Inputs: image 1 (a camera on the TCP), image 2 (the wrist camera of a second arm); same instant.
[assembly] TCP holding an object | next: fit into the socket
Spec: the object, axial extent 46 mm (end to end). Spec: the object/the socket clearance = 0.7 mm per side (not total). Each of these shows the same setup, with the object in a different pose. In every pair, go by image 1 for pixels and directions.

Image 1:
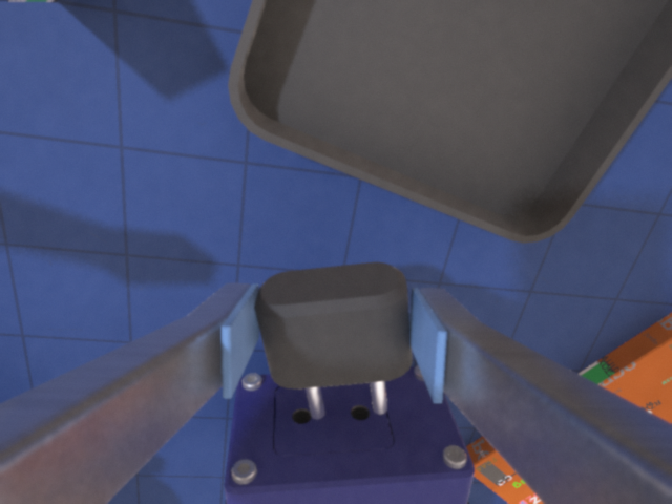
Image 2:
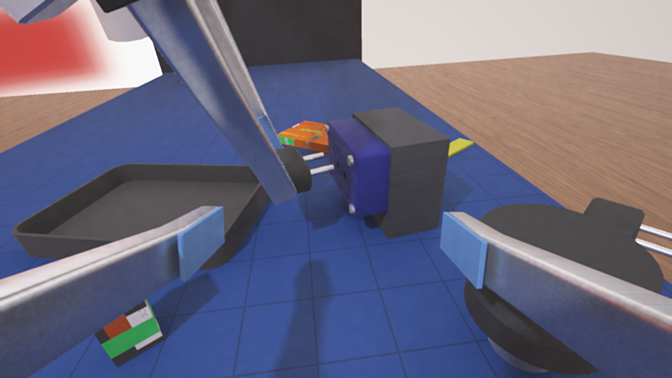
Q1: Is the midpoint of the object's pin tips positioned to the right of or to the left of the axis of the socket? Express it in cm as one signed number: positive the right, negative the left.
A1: 0.56
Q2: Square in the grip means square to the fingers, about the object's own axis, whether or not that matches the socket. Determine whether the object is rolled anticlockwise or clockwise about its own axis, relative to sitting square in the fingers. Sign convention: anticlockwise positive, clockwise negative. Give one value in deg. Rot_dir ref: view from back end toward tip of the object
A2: 0.0
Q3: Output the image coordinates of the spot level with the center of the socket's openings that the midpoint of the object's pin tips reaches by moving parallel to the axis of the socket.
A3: [348, 430]

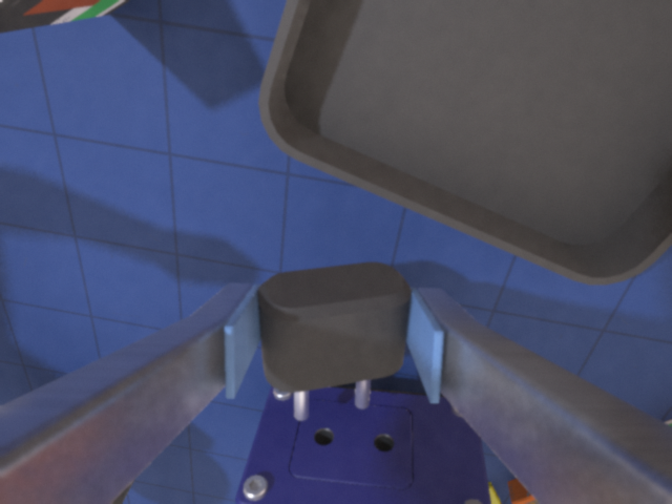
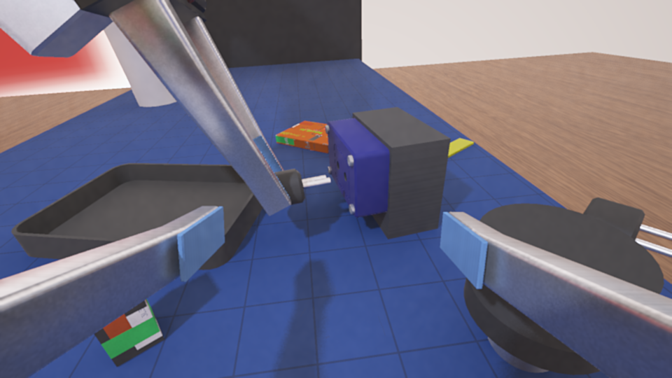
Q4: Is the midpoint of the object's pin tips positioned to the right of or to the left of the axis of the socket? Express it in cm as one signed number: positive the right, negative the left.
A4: -0.66
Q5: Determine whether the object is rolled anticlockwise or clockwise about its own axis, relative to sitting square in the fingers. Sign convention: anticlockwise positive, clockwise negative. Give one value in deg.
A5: 15.4
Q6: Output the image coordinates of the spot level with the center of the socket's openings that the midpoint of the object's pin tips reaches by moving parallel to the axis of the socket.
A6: [332, 434]

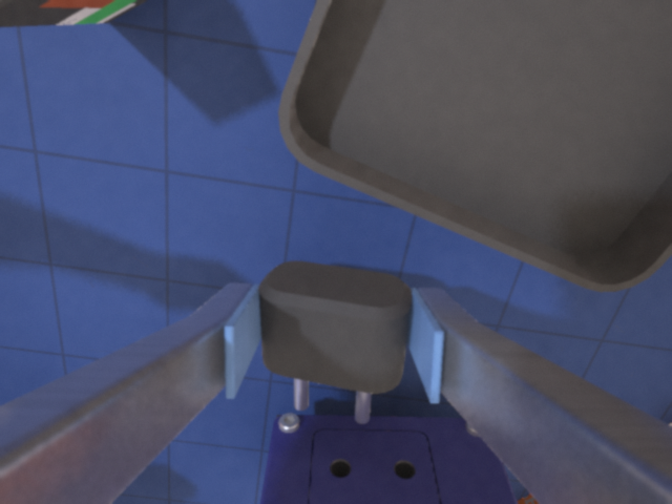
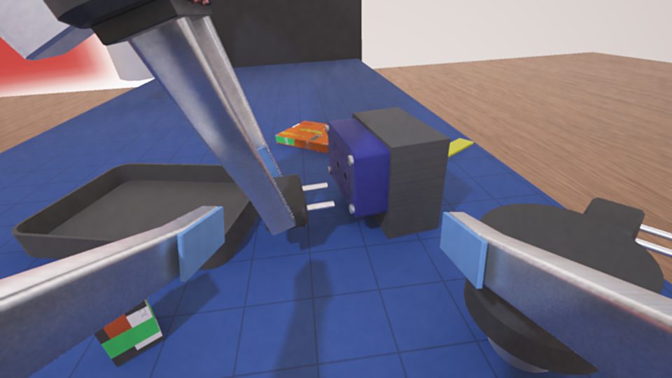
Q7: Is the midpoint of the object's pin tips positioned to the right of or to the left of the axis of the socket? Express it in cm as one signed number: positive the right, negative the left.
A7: -1.31
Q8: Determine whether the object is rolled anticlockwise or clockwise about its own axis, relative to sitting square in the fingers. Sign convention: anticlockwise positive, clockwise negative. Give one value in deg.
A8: -13.3
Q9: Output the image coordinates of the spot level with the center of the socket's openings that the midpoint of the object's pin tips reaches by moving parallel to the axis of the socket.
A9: [330, 440]
